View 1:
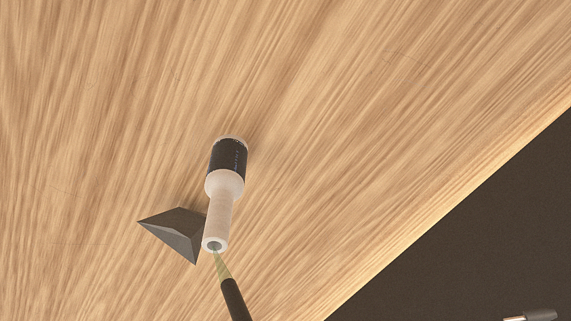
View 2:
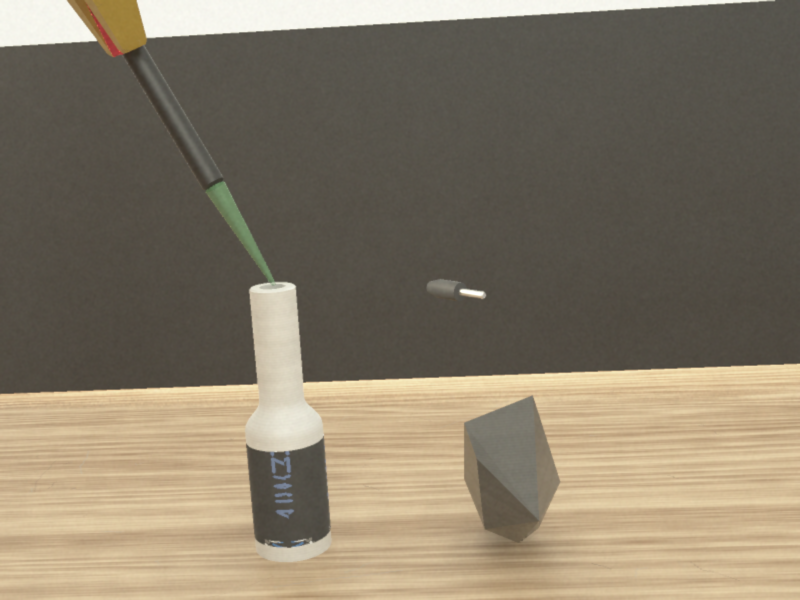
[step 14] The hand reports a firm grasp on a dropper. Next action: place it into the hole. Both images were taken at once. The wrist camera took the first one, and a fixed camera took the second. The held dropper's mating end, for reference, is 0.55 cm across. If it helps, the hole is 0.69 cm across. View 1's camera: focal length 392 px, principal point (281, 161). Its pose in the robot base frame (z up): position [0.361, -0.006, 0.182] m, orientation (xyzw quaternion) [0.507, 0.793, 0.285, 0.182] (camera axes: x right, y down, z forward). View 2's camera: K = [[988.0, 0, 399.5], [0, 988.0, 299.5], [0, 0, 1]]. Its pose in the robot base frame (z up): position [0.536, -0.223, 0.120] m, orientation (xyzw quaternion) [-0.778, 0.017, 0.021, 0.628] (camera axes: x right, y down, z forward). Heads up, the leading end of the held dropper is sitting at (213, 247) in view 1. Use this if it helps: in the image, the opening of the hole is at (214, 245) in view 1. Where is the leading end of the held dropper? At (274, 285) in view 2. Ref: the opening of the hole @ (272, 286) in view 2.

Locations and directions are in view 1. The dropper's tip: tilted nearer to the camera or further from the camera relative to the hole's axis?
Further
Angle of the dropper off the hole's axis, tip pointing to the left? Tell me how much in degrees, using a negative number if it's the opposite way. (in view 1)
+15.3
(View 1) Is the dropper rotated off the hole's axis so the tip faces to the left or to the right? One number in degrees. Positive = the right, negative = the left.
-15.3
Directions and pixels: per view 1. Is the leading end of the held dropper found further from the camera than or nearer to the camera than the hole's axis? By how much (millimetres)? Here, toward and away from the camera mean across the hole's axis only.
Further, 0.5 mm
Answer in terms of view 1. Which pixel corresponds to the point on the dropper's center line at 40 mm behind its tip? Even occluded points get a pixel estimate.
(234, 300)
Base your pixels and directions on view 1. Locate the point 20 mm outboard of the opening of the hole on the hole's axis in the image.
(207, 285)
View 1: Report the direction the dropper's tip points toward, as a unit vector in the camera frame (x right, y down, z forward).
[-0.35, -0.28, 0.90]
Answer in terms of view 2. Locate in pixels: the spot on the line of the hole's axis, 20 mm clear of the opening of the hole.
(265, 208)
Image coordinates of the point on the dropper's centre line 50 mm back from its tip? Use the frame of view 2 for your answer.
(173, 116)
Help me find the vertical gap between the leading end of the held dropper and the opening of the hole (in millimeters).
0.4 mm
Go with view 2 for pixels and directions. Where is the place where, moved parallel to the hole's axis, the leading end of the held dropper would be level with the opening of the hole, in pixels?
(274, 286)
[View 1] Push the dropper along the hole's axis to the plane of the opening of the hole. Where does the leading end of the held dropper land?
(213, 246)
